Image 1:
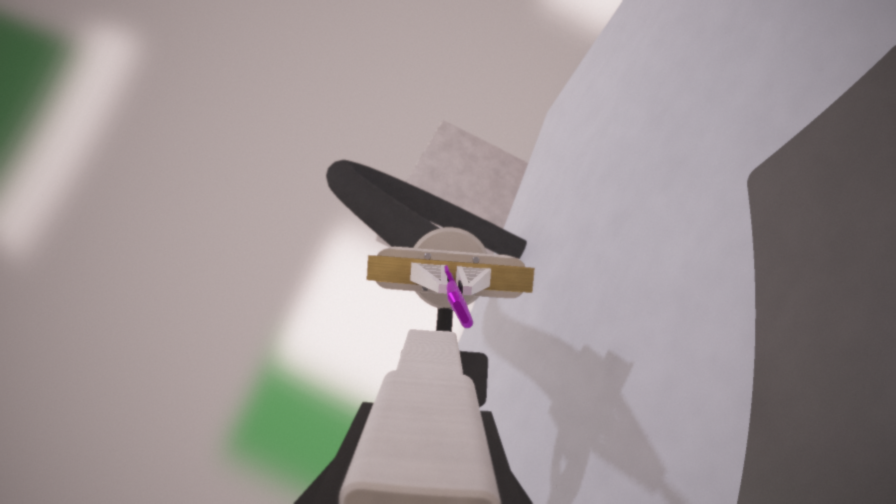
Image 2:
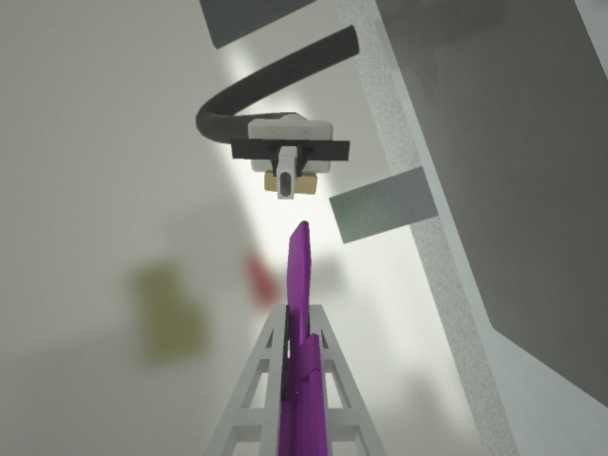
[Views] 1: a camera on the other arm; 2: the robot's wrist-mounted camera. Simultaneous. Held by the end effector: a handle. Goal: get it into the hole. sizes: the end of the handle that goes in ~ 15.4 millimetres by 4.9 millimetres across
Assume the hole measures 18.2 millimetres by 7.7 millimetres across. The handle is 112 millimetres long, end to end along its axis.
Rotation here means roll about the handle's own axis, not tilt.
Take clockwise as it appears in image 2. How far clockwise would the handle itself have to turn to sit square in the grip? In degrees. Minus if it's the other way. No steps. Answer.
-32
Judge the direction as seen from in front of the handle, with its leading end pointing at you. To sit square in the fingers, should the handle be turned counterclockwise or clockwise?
Clockwise
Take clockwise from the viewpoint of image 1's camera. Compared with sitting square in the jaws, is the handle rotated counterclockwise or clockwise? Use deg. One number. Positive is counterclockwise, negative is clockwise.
32
